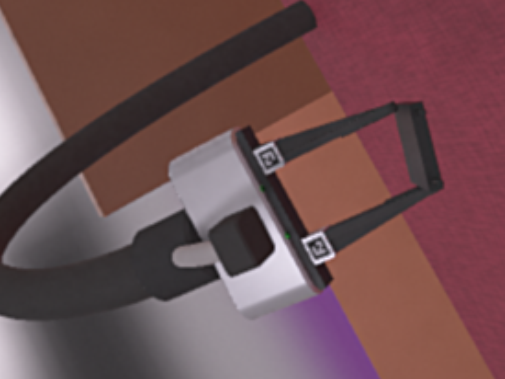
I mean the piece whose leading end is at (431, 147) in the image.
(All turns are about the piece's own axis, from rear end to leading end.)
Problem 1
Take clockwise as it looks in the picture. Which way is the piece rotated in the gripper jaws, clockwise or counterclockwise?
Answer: clockwise
